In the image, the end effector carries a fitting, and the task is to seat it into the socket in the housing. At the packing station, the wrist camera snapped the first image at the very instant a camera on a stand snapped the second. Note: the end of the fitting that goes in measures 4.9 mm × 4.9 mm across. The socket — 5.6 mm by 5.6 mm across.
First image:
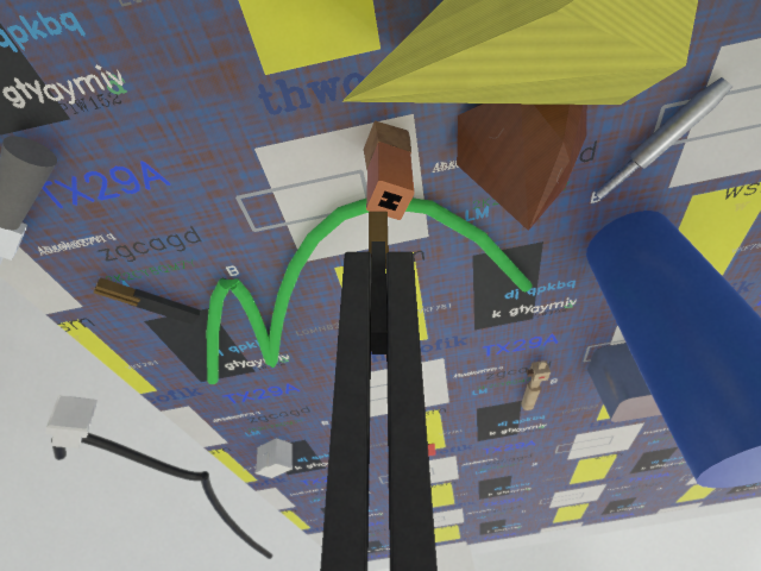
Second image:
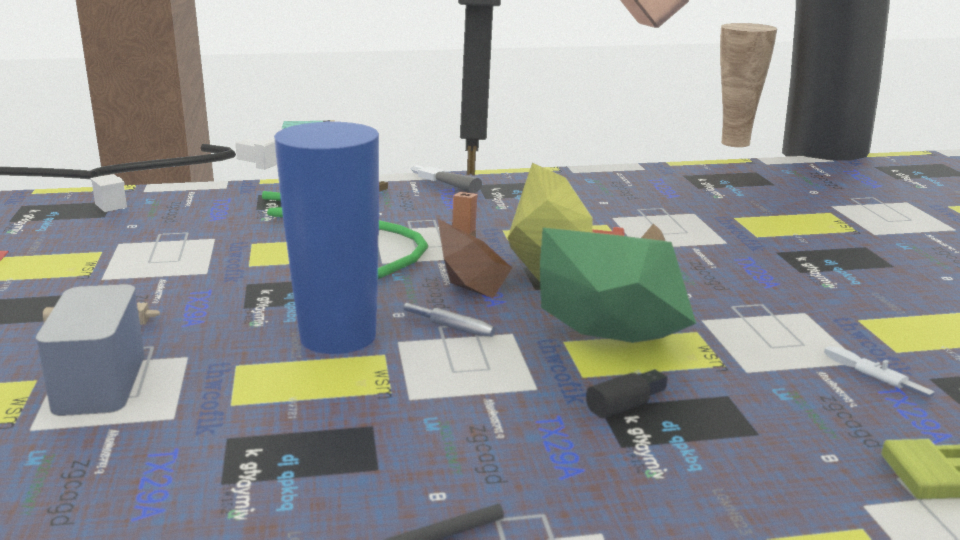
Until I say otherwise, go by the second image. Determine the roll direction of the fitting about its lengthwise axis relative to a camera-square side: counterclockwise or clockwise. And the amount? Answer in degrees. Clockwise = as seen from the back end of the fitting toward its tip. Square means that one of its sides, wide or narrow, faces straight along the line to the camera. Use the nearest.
Can't tell exactly from this view: probably between 14 deg clockwise and 41 deg counterclockwise. I'd look again from closer, or from another side.
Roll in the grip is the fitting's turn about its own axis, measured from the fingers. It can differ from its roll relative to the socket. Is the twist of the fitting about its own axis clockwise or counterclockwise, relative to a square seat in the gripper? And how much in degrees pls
0 deg
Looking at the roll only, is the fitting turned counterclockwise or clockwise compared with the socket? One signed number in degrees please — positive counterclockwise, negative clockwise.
21
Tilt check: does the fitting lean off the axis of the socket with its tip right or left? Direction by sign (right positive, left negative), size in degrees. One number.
0
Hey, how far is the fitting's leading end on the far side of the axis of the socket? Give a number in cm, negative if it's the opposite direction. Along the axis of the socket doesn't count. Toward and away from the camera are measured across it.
0.34
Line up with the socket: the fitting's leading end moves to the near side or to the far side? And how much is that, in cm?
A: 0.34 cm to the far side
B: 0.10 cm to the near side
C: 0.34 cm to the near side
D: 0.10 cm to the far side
C
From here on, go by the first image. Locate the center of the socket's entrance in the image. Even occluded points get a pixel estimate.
(390, 201)
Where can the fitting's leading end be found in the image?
(378, 218)
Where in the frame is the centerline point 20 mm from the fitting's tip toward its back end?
(378, 270)
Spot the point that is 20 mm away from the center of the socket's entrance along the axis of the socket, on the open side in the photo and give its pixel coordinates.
(391, 247)
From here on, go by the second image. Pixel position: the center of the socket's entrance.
(465, 194)
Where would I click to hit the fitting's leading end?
(470, 174)
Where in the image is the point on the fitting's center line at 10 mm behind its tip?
(471, 157)
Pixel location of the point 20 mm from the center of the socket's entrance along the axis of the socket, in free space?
(467, 160)
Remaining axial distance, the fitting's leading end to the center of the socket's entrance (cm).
1.13 cm
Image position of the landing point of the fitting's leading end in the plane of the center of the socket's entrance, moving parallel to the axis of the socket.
(469, 193)
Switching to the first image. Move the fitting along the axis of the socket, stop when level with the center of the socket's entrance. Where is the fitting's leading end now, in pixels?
(378, 193)
